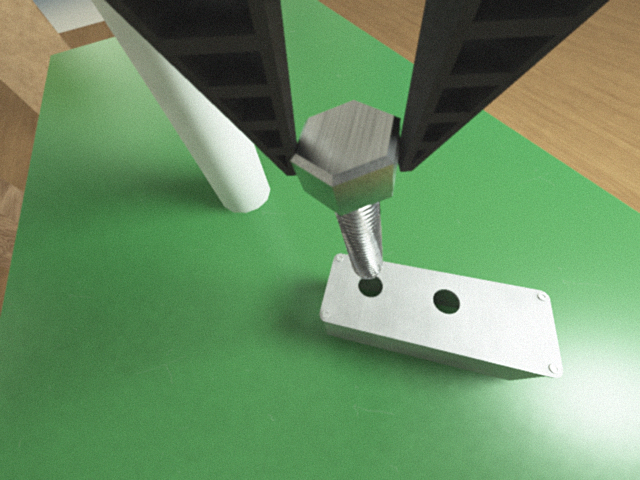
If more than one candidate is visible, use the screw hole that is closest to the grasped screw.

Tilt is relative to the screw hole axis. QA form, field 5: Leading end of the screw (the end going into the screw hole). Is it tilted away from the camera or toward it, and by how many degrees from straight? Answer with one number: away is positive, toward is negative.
6°

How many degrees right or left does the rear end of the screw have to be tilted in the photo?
7° right.

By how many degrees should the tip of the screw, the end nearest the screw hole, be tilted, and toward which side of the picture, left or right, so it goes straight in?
7° to the left

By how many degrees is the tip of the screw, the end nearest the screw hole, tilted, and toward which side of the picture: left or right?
7° to the right

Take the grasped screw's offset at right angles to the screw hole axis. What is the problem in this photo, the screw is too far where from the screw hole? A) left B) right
A

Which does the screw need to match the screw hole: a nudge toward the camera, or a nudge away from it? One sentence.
It needs a nudge away from the camera.
